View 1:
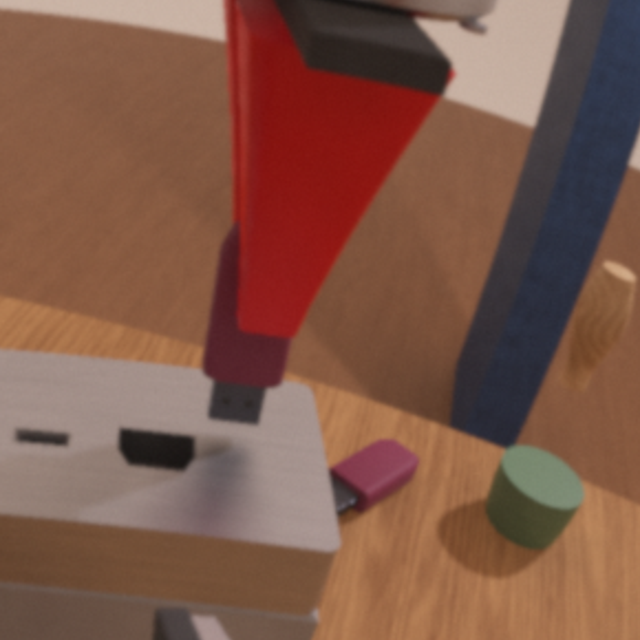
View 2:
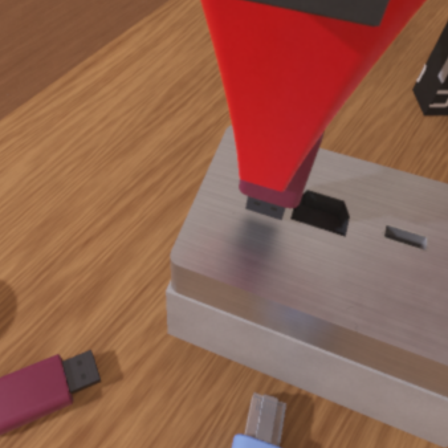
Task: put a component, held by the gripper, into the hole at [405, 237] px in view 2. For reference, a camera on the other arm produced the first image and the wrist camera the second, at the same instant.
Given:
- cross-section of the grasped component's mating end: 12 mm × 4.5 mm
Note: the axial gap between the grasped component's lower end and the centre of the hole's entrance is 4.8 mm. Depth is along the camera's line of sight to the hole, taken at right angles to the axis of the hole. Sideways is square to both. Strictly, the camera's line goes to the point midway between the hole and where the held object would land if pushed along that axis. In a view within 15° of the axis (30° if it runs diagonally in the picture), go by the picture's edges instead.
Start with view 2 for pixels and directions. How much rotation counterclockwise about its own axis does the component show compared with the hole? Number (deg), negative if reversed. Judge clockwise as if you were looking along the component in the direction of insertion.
0
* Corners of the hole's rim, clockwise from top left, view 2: [386, 224], [427, 237], [425, 250], [384, 237]
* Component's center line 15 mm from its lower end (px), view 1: [243, 363]
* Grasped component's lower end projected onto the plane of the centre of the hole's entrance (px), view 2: [262, 217]
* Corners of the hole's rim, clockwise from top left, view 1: [16, 428], [69, 433], [68, 446], [13, 441]

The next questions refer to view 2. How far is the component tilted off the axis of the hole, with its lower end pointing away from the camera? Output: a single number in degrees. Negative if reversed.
+3

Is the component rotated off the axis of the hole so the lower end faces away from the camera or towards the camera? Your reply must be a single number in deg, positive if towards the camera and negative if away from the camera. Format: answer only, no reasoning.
-3
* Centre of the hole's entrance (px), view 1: [41, 437]
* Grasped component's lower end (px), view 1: [232, 417]
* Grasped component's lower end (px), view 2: [265, 209]
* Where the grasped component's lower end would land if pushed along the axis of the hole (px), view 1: [229, 433]

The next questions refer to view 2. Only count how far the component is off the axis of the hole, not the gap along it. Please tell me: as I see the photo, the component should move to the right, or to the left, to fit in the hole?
To the right
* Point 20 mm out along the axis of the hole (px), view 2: [431, 202]
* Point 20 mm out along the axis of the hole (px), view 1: [45, 365]

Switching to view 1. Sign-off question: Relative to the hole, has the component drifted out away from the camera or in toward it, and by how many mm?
Out away from the camera, 12.0 mm

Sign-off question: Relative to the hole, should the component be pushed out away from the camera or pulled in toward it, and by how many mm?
In toward the camera, 12.0 mm
